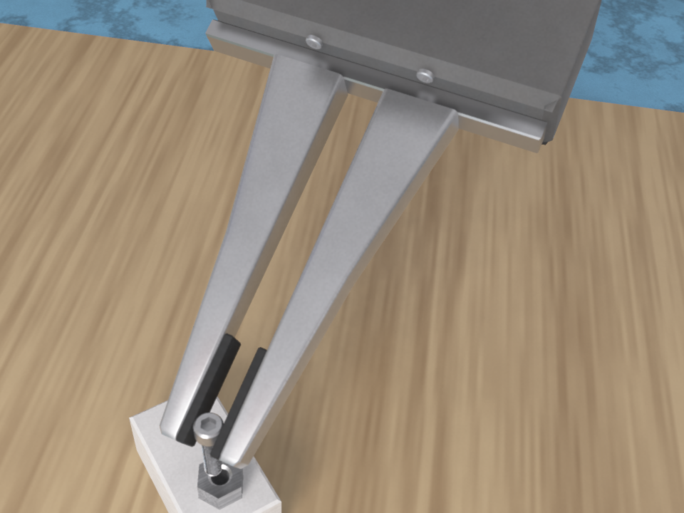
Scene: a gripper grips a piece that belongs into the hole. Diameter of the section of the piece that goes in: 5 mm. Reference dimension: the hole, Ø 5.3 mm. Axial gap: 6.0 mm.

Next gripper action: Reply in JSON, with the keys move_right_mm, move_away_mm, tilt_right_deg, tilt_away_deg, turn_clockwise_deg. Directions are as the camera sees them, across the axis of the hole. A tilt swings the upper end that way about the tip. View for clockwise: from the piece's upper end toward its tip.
{"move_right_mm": 1.7, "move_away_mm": 0.9, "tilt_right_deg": 0, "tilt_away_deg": 0, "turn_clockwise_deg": 0}
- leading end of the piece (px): (213, 468)
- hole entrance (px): (220, 475)
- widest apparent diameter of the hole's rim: 19 px
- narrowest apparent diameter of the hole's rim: 17 px
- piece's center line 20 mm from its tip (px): (209, 430)
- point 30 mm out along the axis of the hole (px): (214, 418)
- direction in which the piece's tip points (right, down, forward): [-0.06, 0.68, 0.73]
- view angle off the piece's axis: 29.3°
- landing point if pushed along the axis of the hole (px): (214, 479)
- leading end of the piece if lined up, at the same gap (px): (219, 464)
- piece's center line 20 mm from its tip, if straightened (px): (209, 430)
